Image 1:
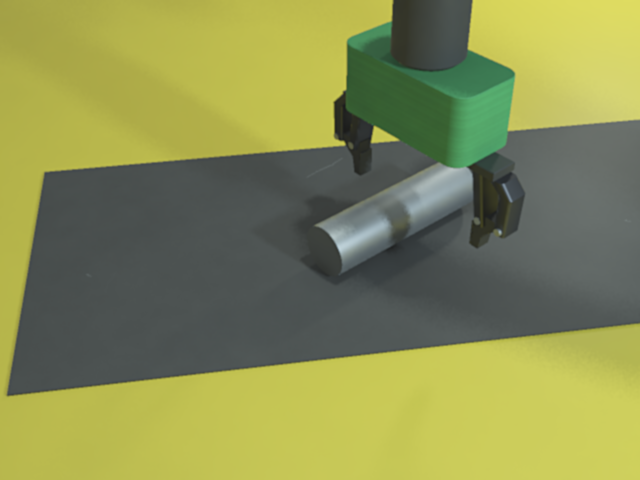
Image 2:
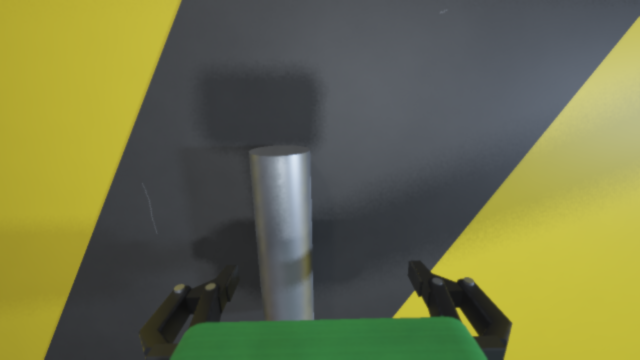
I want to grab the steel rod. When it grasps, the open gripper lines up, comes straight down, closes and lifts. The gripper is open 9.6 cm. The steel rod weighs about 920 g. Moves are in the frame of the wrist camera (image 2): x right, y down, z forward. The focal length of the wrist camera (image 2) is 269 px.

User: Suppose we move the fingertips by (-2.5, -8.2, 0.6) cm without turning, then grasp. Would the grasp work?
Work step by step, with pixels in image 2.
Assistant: Open fingertips: (200, 130) and (362, 125)
Their height above the table: 1.1 cm
Way in: clear.
Between the pads: nothing. They close 0.7 cm to the side of it.
Answer: No.
